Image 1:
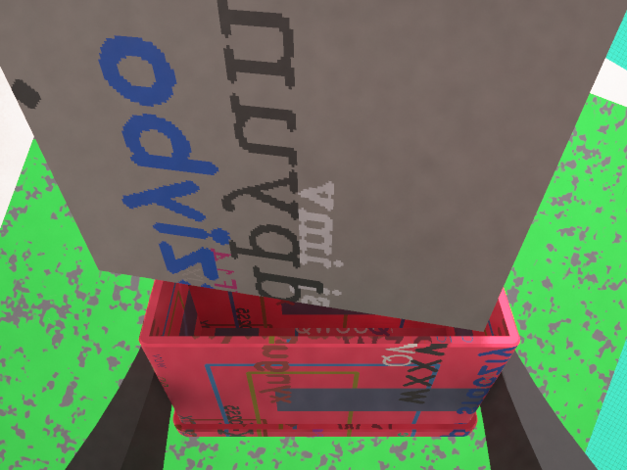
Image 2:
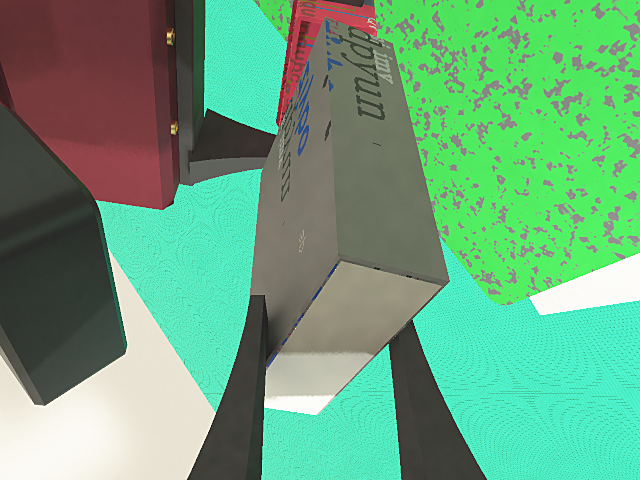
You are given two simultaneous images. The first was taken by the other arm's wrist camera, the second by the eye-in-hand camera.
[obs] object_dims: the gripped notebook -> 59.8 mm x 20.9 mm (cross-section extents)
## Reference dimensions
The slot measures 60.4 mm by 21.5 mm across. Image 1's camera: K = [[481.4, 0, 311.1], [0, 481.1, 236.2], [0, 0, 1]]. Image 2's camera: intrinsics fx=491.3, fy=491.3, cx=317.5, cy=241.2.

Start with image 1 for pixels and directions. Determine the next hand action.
Swing the gripped notebook's tail end 3° to the near side, pivoting on its leading end. Twist it 11° counterclockwise, as seen from its tail end. Shift the gripped notebook 5.7 mm right. Then slide it straight in.

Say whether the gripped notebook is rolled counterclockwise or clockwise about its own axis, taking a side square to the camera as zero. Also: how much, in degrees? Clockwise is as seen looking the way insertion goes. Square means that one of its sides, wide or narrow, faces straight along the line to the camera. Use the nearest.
14° clockwise

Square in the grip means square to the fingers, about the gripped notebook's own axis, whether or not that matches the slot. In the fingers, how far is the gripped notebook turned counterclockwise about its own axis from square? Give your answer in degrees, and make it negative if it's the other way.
-22
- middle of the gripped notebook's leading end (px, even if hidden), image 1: [295, 251]
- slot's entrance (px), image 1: [328, 284]
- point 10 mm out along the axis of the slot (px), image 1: [329, 248]
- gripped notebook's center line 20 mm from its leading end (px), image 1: [291, 152]
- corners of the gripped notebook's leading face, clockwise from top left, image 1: [154, 192], [475, 234], [480, 330], [102, 270]
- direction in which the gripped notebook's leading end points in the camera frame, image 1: [0.00, 0.70, 0.71]
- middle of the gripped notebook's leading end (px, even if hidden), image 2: [319, 114]
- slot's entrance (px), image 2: [318, 112]
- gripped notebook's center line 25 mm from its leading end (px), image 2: [321, 164]
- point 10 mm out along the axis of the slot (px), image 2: [317, 130]
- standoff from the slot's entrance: 9.4 mm
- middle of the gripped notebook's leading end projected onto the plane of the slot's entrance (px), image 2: [320, 98]
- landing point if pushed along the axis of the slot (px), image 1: [296, 285]

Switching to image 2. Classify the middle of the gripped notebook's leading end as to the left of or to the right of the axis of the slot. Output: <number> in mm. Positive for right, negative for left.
0.5
